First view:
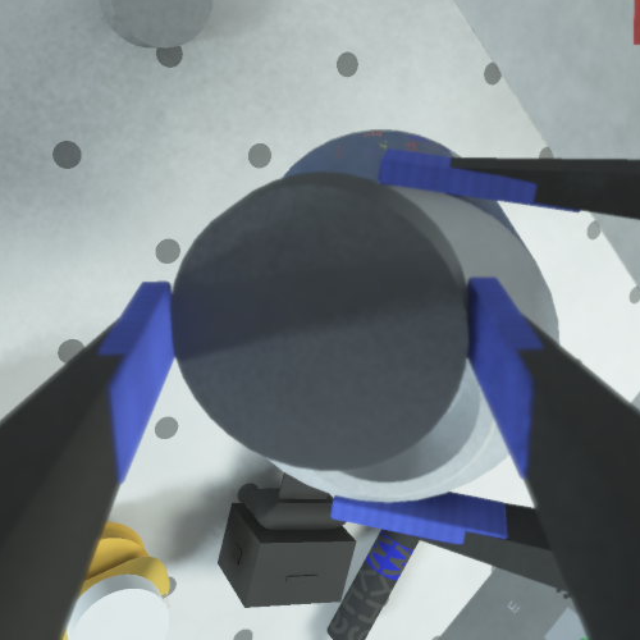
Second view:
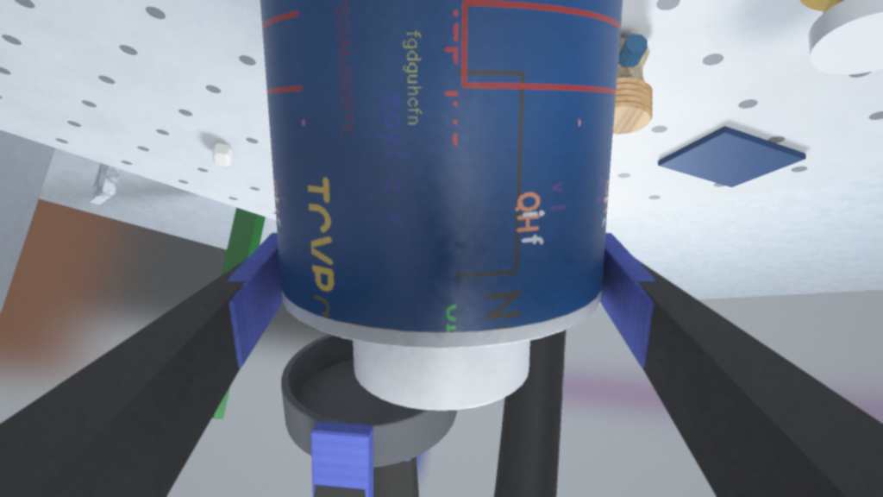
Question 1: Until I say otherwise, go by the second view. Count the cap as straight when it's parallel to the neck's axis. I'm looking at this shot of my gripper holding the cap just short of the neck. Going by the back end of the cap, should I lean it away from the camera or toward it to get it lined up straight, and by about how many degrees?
Toward the camera, 8°

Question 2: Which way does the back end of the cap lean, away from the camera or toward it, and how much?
Away from the camera, 8 degrees.

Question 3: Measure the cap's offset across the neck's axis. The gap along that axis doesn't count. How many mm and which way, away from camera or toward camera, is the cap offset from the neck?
15.2 mm away from the camera.

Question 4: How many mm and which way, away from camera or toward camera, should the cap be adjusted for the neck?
15.2 mm toward the camera.

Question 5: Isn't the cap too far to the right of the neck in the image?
No

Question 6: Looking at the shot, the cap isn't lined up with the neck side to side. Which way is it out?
Left
